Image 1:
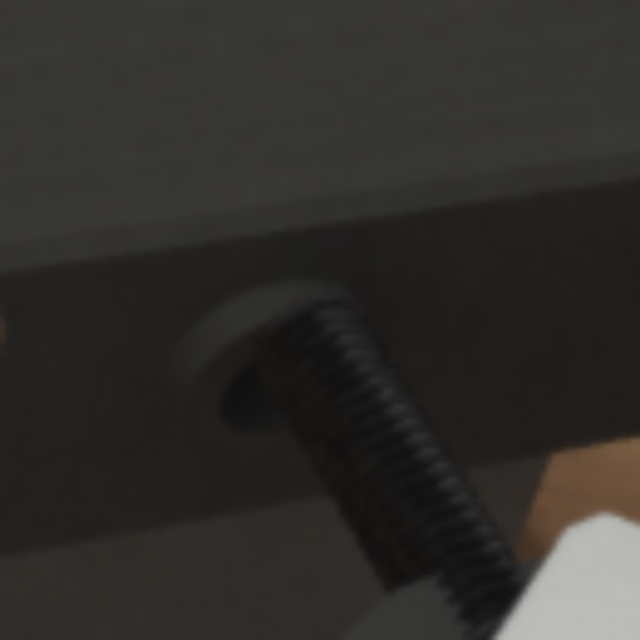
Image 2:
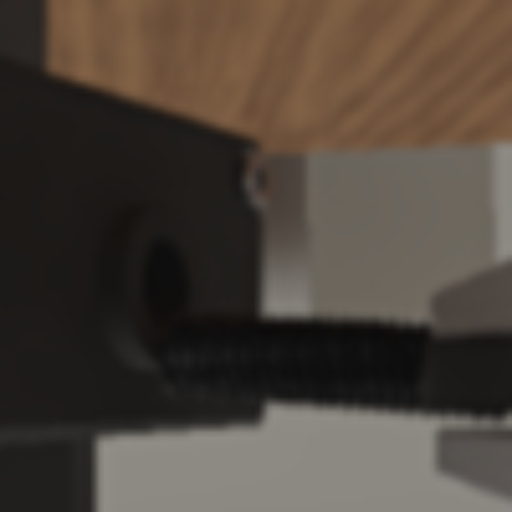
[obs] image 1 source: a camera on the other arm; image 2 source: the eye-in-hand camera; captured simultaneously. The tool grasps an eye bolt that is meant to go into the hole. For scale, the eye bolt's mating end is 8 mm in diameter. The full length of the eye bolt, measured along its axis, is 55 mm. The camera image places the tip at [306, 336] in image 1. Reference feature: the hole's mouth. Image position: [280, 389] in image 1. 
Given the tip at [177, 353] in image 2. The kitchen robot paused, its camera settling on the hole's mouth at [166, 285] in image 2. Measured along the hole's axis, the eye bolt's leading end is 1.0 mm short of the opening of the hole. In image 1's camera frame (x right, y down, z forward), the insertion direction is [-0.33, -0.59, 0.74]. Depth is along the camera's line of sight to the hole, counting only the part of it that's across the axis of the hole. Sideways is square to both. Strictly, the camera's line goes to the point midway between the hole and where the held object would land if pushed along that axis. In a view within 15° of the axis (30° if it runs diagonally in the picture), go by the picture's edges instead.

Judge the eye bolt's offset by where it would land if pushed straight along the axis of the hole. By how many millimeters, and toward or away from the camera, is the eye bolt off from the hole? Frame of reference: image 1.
5 mm toward the camera.

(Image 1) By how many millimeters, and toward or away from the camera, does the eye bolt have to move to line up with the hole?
5 mm away from the camera.

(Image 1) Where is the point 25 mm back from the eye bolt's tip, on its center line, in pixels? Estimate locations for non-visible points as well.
[482, 626]

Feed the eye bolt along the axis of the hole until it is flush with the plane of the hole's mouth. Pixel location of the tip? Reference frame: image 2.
[167, 354]

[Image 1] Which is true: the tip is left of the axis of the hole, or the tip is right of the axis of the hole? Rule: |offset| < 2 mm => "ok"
right

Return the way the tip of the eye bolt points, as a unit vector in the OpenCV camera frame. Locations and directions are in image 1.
[-0.34, -0.52, 0.78]

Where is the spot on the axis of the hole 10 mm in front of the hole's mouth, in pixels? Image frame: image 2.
[271, 277]

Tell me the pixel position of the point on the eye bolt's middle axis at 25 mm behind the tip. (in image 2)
[468, 371]

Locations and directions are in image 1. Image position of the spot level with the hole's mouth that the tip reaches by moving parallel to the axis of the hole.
[300, 324]

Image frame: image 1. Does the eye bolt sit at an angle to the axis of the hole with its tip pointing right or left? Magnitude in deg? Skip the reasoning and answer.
left, 2.1°

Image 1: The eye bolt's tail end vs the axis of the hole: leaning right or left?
right

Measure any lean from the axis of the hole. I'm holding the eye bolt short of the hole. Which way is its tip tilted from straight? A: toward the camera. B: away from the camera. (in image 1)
B

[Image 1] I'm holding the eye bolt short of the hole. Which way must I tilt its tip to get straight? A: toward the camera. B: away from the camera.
A
